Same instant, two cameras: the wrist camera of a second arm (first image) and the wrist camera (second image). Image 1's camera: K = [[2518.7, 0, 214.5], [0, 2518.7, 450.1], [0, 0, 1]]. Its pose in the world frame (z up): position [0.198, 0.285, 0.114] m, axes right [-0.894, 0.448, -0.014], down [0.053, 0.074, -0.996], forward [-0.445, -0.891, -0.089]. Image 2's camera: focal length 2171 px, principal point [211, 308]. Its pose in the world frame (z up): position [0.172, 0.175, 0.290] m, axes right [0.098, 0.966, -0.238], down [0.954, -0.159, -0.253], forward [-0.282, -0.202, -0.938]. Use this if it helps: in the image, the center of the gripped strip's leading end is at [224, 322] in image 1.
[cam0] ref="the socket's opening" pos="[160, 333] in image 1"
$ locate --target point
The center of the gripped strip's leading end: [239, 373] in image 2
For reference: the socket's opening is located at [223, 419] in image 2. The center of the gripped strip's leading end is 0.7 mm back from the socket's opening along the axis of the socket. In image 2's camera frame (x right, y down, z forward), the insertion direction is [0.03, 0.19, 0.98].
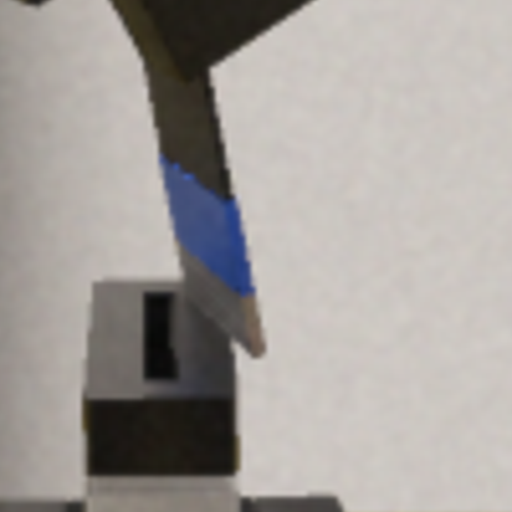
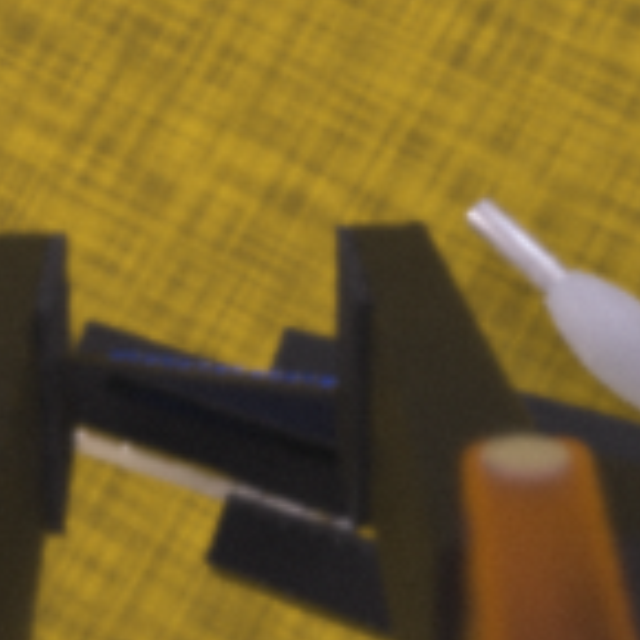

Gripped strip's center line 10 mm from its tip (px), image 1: [195, 175]
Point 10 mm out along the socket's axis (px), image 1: [158, 184]
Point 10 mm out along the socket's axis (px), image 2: [220, 402]
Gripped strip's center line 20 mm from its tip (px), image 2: [218, 375]
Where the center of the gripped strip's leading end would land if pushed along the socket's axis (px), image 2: [239, 375]
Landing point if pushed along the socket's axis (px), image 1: [224, 333]
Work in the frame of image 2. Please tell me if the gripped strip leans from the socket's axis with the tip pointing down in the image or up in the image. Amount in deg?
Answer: 10° up
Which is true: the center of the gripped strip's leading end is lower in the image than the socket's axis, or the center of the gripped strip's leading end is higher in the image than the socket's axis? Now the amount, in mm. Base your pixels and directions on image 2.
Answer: 3.9 mm higher
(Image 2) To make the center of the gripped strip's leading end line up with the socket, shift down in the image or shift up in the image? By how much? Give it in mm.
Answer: 3.9 mm down
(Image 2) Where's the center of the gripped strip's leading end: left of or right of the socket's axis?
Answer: Right
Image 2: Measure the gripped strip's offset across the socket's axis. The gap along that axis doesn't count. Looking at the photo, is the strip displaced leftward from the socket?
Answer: No
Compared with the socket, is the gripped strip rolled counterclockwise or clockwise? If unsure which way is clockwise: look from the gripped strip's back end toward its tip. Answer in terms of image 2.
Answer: Counterclockwise
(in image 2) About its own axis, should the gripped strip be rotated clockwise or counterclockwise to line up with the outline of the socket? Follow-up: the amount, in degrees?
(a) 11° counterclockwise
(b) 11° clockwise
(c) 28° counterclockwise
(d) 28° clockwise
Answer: b
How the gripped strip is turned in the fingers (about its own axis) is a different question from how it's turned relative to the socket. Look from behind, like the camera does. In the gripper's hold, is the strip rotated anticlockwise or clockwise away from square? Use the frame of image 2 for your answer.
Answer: It's rotated clockwise by 9 degrees.
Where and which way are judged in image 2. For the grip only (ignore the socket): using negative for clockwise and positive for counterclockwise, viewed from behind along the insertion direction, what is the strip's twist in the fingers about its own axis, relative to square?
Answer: -9°
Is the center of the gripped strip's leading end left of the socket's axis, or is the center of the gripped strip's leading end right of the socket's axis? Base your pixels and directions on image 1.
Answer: Right
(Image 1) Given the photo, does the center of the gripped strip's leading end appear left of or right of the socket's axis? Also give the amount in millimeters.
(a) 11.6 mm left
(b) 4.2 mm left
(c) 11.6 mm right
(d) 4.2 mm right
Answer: d
